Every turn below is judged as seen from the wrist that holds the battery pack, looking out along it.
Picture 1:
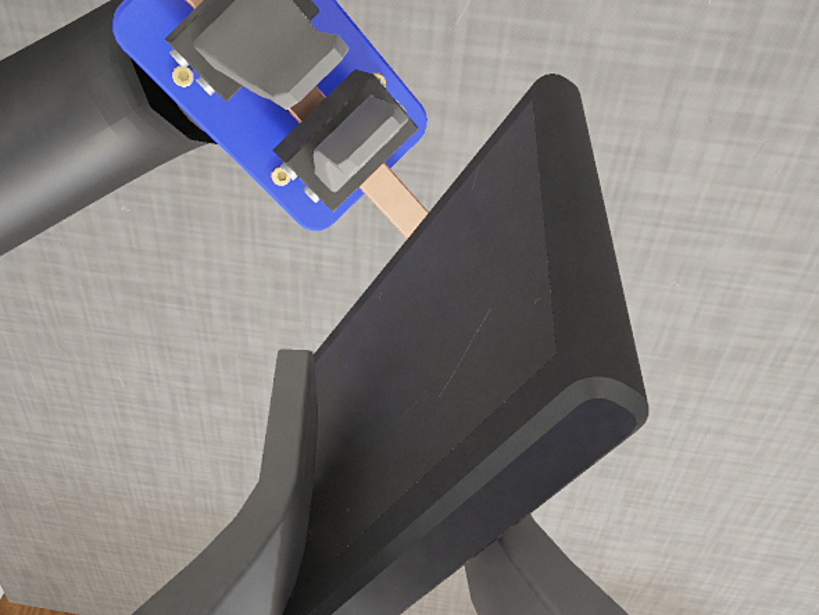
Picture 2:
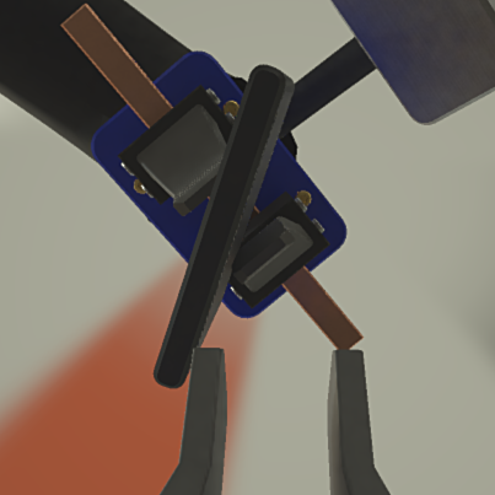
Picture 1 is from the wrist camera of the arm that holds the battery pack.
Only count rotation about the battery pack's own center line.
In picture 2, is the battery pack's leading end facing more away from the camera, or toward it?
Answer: Toward
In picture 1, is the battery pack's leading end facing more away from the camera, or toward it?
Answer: Away
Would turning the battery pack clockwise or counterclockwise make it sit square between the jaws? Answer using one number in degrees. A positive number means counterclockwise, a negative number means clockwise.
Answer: 32
